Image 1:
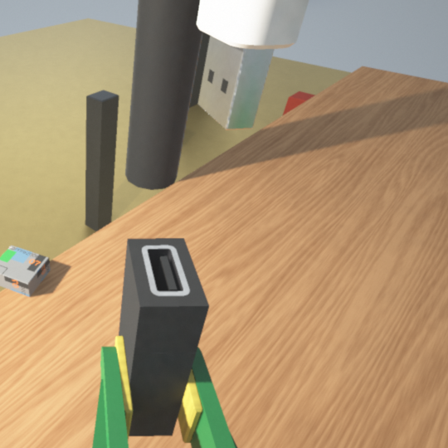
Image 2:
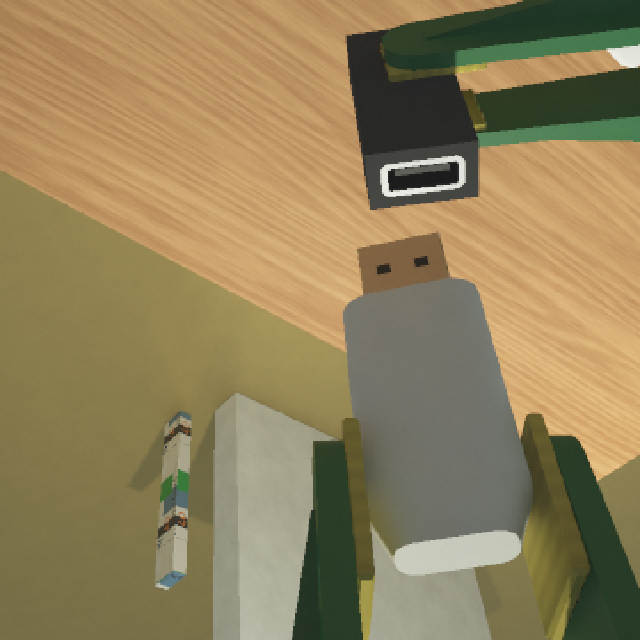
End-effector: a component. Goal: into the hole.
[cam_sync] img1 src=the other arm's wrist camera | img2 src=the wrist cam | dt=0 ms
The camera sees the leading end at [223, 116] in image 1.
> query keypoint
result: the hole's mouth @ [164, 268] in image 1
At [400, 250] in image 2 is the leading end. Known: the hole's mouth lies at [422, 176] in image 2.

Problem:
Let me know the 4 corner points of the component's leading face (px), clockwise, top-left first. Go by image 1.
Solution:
[197, 104], [221, 103], [253, 129], [225, 130]

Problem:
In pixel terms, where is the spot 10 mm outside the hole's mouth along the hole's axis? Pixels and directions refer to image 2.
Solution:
[431, 211]

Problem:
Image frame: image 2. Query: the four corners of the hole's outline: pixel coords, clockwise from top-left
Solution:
[386, 169], [458, 160], [458, 183], [388, 191]

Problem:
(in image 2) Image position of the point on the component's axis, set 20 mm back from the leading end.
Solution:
[419, 352]

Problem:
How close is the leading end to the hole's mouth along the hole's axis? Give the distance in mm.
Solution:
27.4 mm

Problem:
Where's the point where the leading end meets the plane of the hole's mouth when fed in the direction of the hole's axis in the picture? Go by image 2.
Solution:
[380, 146]

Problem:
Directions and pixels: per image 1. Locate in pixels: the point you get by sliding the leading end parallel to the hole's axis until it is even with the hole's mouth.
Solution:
[194, 246]

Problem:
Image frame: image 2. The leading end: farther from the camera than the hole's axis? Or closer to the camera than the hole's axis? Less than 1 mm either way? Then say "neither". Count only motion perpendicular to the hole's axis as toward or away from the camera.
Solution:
Closer

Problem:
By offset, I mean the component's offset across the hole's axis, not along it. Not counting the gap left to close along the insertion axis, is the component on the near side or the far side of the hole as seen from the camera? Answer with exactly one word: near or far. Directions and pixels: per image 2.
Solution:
near

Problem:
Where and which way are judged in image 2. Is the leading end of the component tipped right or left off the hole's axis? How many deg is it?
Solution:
0°

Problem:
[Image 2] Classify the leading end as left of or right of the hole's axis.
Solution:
Left

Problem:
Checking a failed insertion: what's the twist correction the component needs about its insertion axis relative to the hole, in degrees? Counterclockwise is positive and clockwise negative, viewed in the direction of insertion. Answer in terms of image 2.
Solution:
-6°

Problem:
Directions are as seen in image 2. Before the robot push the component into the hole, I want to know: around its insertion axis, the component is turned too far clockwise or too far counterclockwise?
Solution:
Too far counterclockwise

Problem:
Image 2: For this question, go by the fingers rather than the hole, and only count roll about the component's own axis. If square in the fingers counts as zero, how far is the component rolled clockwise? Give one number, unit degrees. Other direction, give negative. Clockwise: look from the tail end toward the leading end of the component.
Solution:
-14
